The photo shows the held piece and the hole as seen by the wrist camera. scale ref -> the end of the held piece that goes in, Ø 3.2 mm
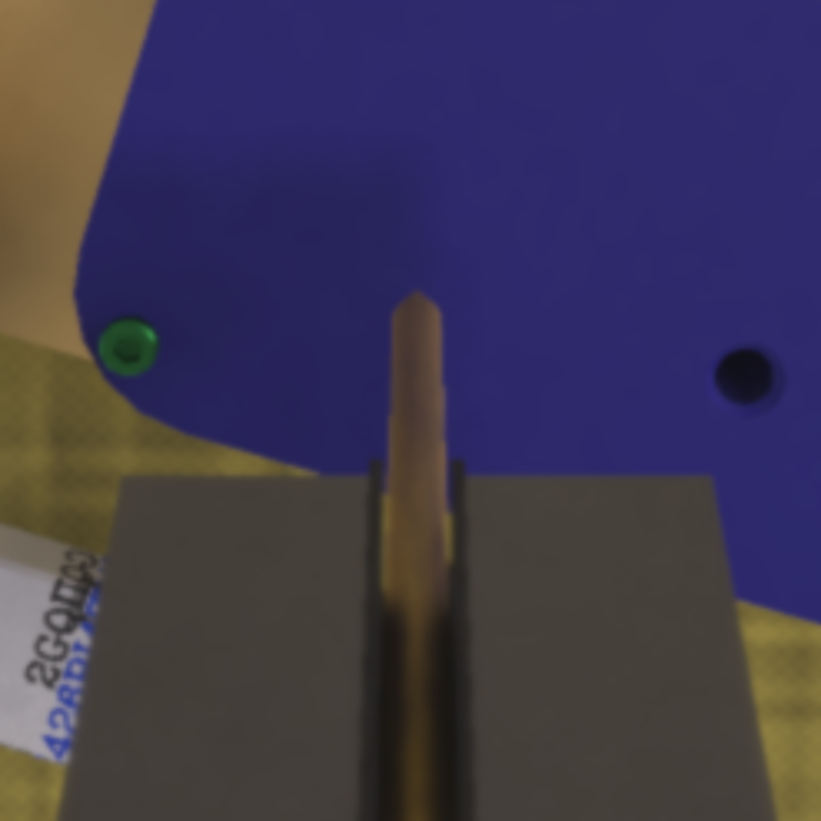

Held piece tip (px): (416, 293)
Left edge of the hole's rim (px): (716, 386)
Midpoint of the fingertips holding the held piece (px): (416, 598)
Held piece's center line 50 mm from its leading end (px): (416, 692)
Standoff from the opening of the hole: 10 mm
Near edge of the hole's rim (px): (740, 353)
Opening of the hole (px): (745, 380)
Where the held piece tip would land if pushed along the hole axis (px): (416, 244)
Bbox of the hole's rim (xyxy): [716, 352, 775, 408]
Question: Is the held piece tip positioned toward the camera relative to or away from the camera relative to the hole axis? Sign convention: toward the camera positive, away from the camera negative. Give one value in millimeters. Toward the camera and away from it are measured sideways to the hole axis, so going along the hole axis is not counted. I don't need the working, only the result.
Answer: 15
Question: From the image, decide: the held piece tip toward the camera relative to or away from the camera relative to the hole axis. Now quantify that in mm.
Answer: Toward, 15 mm
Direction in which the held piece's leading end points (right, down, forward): [0.00, -0.19, 0.98]
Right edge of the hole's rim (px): (775, 375)
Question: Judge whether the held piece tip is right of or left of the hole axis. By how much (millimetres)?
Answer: Left, 21 mm
